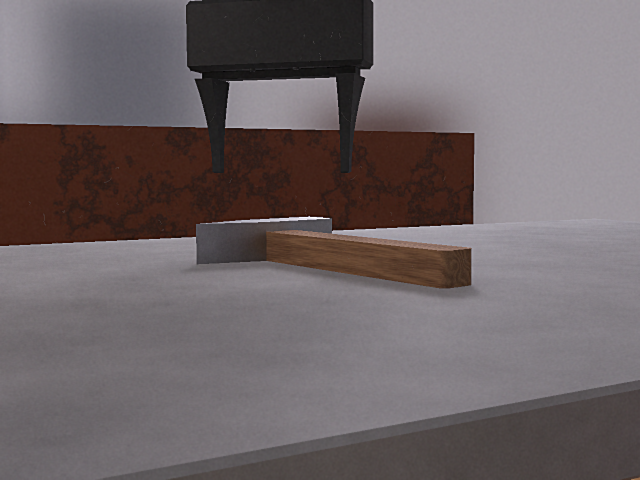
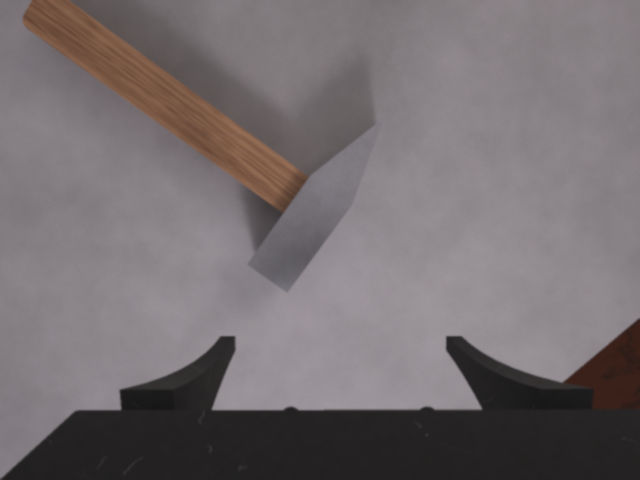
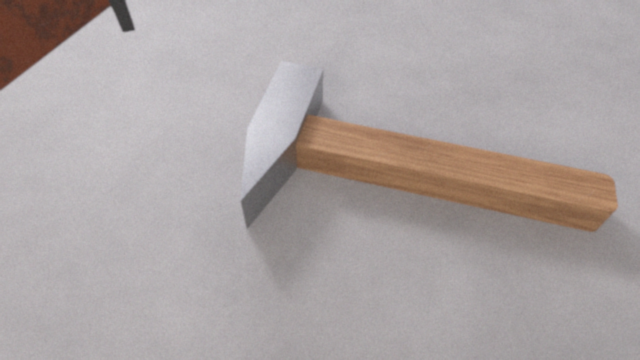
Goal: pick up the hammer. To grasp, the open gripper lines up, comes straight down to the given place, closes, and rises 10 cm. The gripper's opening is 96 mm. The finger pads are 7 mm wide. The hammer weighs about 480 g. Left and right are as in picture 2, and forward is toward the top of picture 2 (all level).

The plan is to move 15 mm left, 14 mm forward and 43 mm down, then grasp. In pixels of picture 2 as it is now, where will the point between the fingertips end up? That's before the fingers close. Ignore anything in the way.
(309, 288)

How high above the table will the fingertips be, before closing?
16 mm

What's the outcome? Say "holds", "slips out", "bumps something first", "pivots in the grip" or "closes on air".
slips out

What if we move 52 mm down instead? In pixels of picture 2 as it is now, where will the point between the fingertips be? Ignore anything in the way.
(335, 306)

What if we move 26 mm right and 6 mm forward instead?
(399, 329)

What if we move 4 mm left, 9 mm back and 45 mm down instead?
(328, 325)

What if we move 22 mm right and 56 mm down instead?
(372, 304)
